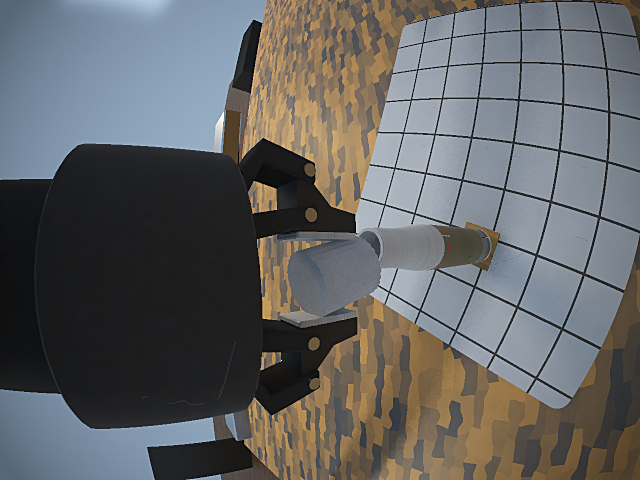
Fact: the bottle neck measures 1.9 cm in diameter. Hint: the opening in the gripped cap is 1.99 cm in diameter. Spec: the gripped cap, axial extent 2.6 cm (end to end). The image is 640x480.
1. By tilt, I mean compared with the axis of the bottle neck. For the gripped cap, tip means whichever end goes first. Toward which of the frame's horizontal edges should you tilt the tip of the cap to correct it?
Toward the bottom edge

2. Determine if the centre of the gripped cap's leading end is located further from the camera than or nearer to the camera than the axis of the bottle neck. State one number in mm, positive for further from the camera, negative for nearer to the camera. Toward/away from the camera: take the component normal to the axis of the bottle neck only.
-3.6

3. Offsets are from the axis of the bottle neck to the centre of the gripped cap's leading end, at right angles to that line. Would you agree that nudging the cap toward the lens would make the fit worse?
Yes

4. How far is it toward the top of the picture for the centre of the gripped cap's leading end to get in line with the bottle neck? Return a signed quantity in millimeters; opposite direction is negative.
7.1

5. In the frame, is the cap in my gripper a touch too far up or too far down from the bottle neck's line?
down

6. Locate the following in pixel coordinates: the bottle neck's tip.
(367, 248)

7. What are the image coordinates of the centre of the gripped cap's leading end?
(358, 265)

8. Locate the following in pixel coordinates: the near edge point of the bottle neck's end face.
(383, 247)

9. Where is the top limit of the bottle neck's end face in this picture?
(366, 227)

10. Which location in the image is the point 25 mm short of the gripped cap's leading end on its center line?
(308, 284)

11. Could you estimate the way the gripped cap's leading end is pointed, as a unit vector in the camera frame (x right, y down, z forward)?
[0.80, -0.22, 0.55]

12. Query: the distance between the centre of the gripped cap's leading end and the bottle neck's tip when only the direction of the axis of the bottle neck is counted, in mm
9.6 mm

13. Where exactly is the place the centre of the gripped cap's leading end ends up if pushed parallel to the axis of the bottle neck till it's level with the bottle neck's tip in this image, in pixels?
(374, 264)

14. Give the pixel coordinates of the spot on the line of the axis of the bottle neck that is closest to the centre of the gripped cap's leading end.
(351, 248)
